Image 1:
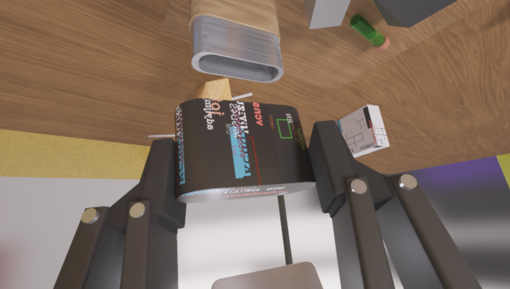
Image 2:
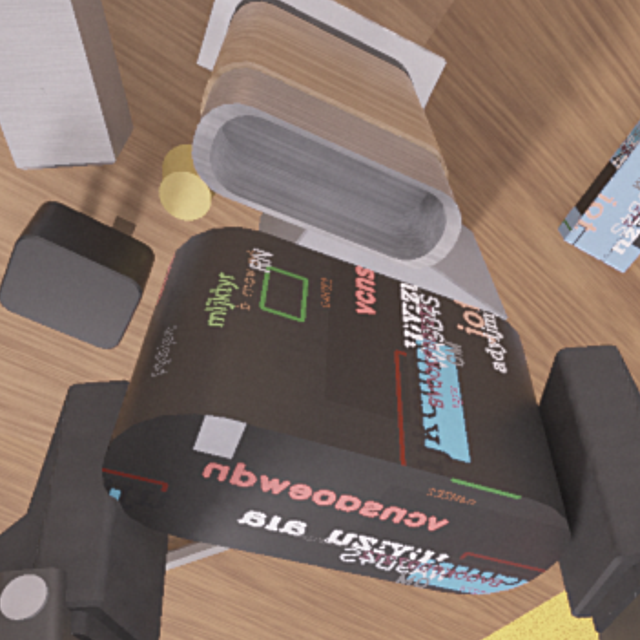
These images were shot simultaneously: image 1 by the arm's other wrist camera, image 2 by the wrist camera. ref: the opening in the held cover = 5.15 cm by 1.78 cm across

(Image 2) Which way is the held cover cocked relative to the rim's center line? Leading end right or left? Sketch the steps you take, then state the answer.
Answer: Leading end at [352, 330]
30 mm back along its center line: [351, 486]
If it were straight, that would be at [366, 470]
The difference has a component of 16.2 px left
At about 8.25 px/mm, that's 16.2 / 8.25 = 2.0 mm
Its back end leans asin(2.0 / 30) = 4° that way, so its leading end points right
Answer: Right
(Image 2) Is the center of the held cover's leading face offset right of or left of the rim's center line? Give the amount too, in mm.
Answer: Right, 1.2 mm
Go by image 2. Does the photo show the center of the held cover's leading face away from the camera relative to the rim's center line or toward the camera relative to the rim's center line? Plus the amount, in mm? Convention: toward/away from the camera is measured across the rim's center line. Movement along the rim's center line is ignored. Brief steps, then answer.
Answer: Image 2: leading end at [352, 330], rim at [333, 193]
Image 1: leading end at [240, 115], rim at [240, 69]
Let g be the gap along the axis, d the offset away from image 2's camera, and s the offset to the right in image 2
s ≈ 1.2 mm
In image 2 it looks 20.0 mm out along the axis: 0.39 g + 0.92 d - 0.01 s = 20.0
In image 1 it looks 19.7 mm out along the axis: 0.82 g - 0.57 d + 0.04 s = 19.7
Solving: g = 30.2 mm, d = 9.0 mm
Answer: Away, 9.0 mm
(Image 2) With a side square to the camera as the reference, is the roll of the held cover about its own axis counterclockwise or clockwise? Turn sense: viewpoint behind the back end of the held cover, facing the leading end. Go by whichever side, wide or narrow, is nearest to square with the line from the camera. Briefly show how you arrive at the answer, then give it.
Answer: Across its leading end, its midline runs from [168, 270] to [510, 380]
Square to the camera, that would run from [168, 327] to [534, 332]
So it's rolled about 22° clockwise
Answer: Clockwise
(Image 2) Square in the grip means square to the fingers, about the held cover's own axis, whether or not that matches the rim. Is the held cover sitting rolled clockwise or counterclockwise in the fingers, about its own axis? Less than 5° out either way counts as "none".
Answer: Clockwise
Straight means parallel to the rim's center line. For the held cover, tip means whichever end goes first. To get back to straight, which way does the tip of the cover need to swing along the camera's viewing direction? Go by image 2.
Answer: Away from the camera
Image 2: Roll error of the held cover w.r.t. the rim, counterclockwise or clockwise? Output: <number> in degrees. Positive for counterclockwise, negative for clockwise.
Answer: +2
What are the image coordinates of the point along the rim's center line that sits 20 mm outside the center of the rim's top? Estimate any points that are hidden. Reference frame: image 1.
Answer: [243, 103]
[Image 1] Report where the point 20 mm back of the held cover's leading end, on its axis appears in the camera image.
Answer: [247, 157]
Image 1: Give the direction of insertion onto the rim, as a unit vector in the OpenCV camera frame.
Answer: [-0.10, -0.95, 0.29]
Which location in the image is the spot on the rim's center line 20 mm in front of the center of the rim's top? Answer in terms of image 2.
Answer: [337, 246]
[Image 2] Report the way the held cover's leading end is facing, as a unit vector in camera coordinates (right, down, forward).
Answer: [-0.02, -0.72, 0.70]
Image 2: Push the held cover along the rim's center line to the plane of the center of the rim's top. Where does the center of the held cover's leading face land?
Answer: [344, 239]
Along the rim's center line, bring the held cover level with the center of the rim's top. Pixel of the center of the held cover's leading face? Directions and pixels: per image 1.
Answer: [235, 58]
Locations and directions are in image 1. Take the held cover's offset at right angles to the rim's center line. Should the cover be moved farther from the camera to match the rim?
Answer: Yes
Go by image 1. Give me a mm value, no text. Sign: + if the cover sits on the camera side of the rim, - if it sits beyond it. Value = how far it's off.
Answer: 8.8
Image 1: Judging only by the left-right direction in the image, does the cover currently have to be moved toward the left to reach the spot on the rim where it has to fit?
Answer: No
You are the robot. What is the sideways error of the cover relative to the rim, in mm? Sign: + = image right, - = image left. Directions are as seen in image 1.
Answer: -1.9 mm
